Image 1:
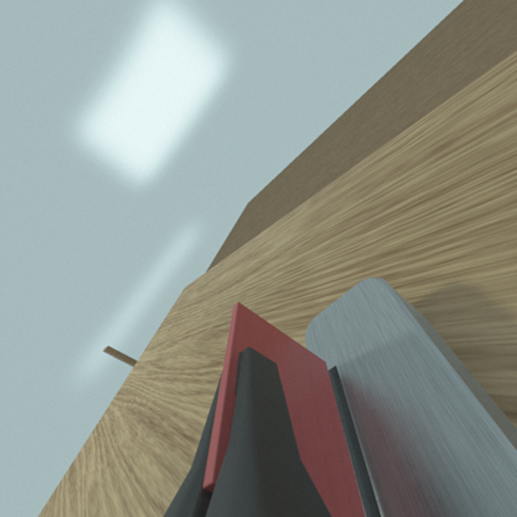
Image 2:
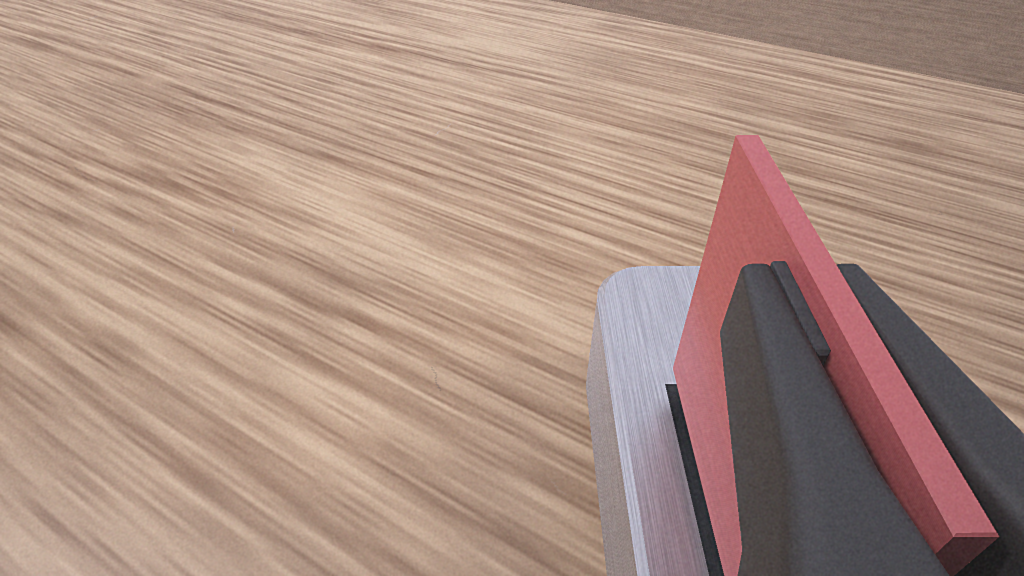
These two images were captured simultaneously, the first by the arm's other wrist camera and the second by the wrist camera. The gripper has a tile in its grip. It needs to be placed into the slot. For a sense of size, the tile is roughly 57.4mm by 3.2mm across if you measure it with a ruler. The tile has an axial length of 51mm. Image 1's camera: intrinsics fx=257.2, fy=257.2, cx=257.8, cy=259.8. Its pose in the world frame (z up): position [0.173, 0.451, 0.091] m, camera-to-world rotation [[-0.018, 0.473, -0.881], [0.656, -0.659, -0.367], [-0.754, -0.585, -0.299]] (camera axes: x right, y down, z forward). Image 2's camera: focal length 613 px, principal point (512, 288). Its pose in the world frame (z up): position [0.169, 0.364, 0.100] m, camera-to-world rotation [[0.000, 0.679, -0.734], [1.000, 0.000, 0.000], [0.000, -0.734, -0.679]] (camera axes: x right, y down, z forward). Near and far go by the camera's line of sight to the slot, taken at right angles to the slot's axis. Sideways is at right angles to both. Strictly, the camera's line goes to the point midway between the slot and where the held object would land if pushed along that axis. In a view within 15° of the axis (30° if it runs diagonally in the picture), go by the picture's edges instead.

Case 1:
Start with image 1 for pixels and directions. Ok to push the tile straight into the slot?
Yes. It's lined up and straight, so slide it straight in.

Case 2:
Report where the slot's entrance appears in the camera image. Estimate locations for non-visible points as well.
(351, 437)

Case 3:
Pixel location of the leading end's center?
(339, 431)

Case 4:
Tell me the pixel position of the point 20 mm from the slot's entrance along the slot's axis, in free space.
(312, 414)

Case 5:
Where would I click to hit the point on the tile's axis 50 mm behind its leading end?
(227, 365)

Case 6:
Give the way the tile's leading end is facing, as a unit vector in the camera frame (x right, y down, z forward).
[0.76, 0.58, 0.30]

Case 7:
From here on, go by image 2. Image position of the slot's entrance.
(712, 524)

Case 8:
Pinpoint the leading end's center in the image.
(717, 507)

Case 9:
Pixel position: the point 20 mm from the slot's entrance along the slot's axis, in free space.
(742, 459)

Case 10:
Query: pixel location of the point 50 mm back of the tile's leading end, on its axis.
(822, 273)

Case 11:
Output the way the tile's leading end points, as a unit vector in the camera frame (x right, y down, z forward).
[0.00, 0.74, 0.68]

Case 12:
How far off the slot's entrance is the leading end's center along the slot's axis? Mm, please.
5.7 mm

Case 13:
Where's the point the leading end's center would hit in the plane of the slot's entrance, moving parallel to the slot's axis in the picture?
(709, 523)

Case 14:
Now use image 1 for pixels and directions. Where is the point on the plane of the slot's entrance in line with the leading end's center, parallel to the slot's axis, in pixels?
(350, 437)
